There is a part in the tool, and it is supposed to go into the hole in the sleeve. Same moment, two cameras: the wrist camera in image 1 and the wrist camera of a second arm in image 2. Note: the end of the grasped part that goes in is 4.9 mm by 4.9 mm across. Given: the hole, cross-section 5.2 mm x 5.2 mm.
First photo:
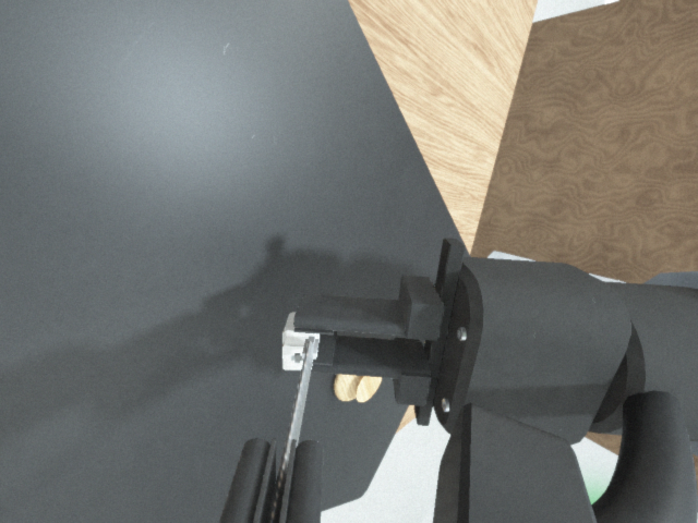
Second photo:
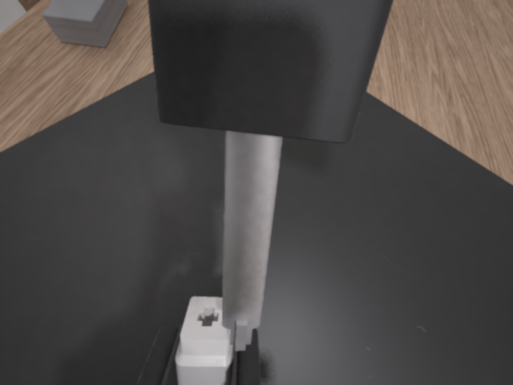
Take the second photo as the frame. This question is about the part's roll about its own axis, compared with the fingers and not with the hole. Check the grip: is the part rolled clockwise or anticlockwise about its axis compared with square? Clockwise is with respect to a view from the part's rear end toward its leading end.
Anticlockwise
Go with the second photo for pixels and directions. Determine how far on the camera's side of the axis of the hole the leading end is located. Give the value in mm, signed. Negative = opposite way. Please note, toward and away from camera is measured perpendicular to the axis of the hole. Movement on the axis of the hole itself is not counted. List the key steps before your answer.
The second photo: leading end at [240, 339], hole at [208, 316]
The first photo: leading end at [312, 341], hole at [297, 358]
Let g be the gap along the axis, d the offset away from the second photo's camera, and s the offset to the right in the second photo
s ≈ 8.1 mm
In the second photo it looks -5.6 mm out along the axis: 0.58 g + 0.81 d - 0.09 s = -5.6
In the first photo it looks 4.1 mm across the axis (right is positive): -0.97 d - 0.24 s = 4.1
Solving: g = 0.3 mm, d = -6.2 mm
Answer: 6.2
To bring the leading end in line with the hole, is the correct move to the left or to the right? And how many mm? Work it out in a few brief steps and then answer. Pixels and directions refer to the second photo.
Leading end at [240, 339], hole at [208, 316]
Gap along the axis ≈ 0.2 mm
Pushed straight in, it lands at [240, 340]
Its miss has a component of 33.0 px to the right
Scale that way ≈ 4.09 px/mm
Offset = 33.0 / 4.09 = 8.1 mm
Answer: 8.1 mm left
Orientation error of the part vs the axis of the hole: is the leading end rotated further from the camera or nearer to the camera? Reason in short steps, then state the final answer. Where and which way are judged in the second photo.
Leading end at [240, 339]
30 mm back along its center line: [247, 230]
If it were straight, that would be at [251, 234]
The difference has a component of 3.1 px further from the camera
At about 3.29 px/mm, that's 3.1 / 3.29 = 0.9 mm
Its rear end leans asin(0.9 / 30) = 2° that way, so its leading end points nearer to the camera
Answer: Nearer
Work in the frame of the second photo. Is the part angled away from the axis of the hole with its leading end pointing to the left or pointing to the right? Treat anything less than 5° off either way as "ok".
ok
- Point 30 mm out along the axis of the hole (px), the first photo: [282, 427]
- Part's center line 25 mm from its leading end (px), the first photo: [301, 393]
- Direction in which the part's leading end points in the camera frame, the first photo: [0.01, -0.37, 0.93]
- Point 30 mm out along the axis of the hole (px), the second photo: [208, 215]
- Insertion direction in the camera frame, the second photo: [-0.10, 0.91, 0.40]
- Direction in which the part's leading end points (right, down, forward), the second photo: [-0.08, 0.92, 0.38]
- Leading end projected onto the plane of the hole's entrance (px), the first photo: [312, 340]
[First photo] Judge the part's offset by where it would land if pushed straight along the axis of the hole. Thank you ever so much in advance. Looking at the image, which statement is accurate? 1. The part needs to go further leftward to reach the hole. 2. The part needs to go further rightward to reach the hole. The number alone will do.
1
